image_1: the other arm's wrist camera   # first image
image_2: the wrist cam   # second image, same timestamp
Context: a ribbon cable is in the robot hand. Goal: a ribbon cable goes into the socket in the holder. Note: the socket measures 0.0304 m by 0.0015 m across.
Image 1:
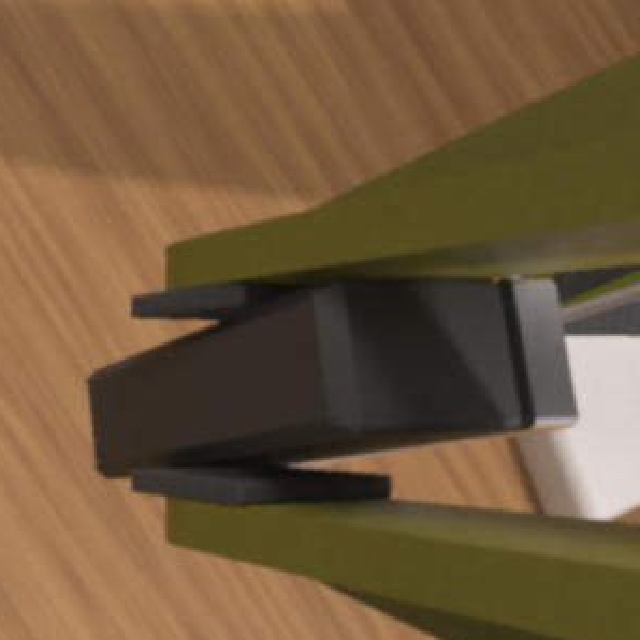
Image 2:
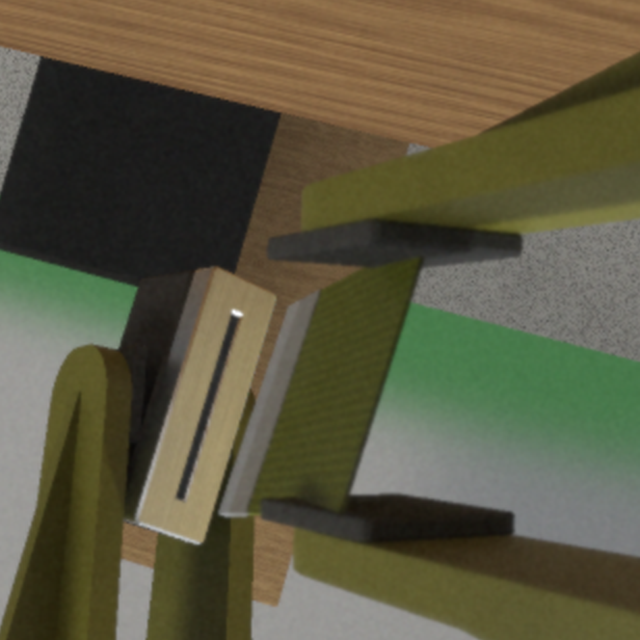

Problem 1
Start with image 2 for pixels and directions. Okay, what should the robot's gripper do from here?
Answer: Tilt the ribbon cable's back end 8° toward the bottom of the picture and 17° further from the camera, pivoting on its leading end. Twist it 4° anticlockwise, as seen from its back end. Move the ribbon cable 7 mm further from the camera. Then guide it straight in.

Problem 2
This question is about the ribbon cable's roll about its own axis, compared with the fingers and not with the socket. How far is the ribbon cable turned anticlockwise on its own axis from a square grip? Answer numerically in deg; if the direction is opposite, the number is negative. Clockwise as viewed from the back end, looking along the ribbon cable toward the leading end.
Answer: -21
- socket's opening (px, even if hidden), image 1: (386, 391)
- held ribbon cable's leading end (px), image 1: (551, 323)
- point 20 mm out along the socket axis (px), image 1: (535, 388)
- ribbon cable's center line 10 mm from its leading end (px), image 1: (608, 297)
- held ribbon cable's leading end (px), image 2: (257, 409)
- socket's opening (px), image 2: (209, 405)
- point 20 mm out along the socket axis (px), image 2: (293, 411)
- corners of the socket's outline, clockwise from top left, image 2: (233, 312), (241, 315), (185, 500), (177, 497)
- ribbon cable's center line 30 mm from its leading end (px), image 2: (363, 377)
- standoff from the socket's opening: 22 mm
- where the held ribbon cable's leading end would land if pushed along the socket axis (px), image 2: (169, 403)
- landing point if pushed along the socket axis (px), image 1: (390, 323)
